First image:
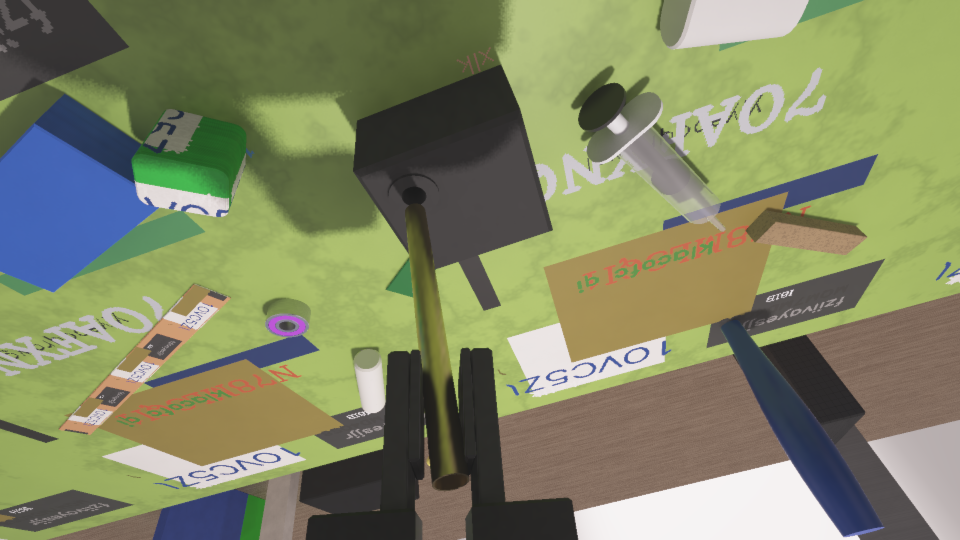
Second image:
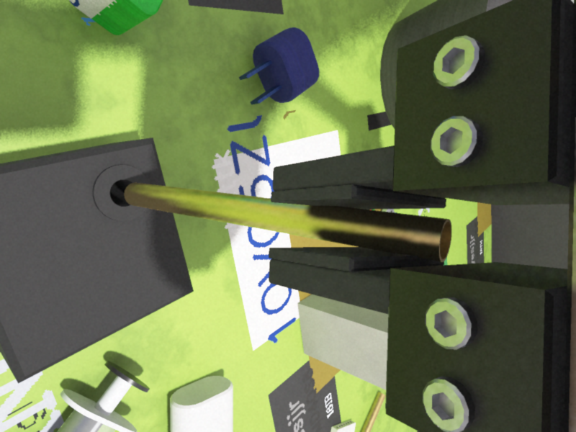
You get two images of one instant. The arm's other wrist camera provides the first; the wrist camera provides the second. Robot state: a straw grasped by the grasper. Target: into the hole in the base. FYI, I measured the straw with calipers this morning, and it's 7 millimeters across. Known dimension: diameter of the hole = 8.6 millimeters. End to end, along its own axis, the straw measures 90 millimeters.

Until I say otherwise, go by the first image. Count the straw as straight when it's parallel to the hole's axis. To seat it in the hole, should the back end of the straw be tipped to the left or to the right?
left

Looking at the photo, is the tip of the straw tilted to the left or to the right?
To the left.

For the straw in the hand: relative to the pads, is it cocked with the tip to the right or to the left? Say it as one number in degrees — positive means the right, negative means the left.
-6

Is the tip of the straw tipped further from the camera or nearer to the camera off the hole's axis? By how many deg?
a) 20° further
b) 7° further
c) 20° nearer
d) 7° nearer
b

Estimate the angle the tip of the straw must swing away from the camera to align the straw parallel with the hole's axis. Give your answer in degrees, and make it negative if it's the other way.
-7
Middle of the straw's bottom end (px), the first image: [415, 212]
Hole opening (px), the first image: [414, 196]
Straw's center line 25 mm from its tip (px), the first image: [421, 258]
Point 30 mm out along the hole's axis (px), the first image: [418, 258]
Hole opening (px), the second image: [124, 193]
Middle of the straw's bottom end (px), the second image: [135, 194]
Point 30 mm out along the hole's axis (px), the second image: [171, 197]
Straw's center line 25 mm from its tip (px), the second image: [188, 202]
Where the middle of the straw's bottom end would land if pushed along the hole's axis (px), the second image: [123, 193]
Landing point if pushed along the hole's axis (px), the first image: [414, 196]

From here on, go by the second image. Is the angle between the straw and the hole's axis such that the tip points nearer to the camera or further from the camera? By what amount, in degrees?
7° nearer
